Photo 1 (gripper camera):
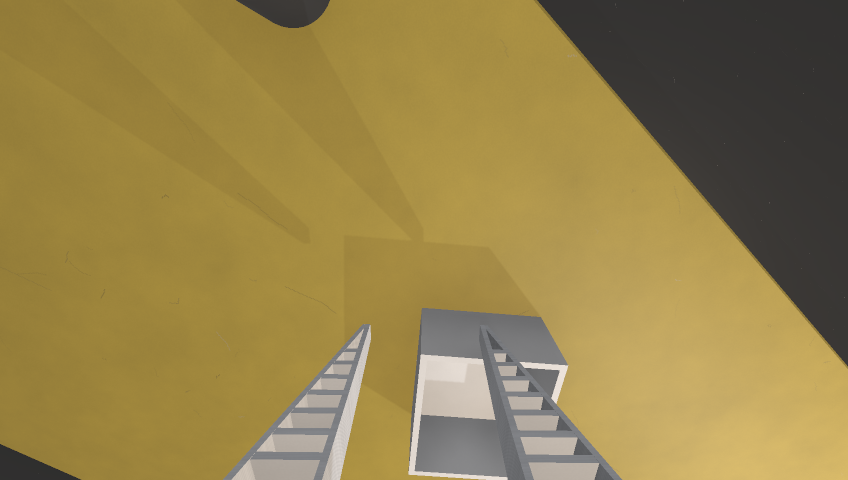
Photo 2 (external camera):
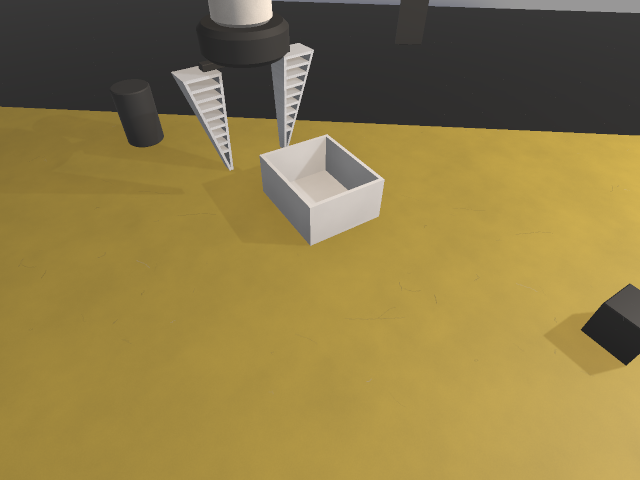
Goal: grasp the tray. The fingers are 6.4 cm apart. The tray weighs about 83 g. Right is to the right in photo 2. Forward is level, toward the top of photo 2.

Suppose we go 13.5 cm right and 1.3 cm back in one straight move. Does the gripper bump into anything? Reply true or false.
true
